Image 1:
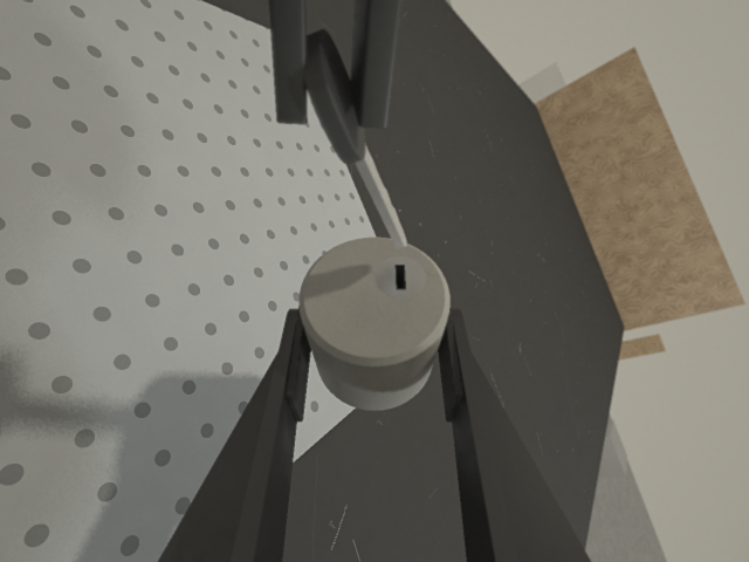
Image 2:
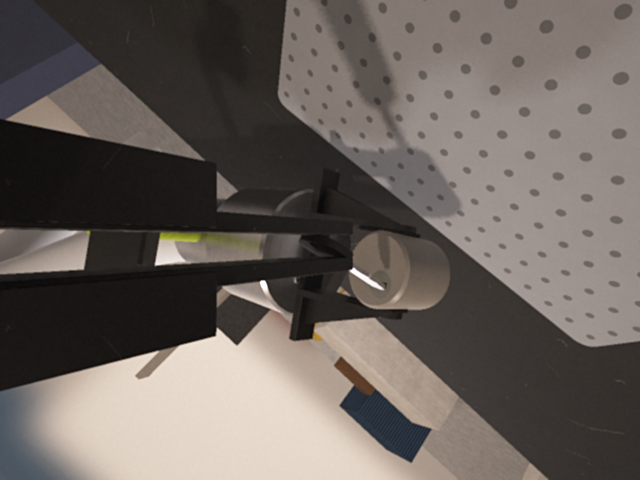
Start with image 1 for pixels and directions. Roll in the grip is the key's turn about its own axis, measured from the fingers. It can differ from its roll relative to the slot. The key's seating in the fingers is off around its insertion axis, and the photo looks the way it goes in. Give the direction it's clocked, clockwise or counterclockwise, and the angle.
clockwise, 5°
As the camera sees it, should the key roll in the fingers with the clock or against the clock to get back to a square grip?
against the clock
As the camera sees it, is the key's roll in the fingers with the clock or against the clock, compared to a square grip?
with the clock
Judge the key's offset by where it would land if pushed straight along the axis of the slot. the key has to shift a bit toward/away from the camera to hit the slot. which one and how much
toward, 6.6 mm
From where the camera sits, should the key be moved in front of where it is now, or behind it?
in front
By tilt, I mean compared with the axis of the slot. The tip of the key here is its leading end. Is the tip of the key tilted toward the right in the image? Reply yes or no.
yes
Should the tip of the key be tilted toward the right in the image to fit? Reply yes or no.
no
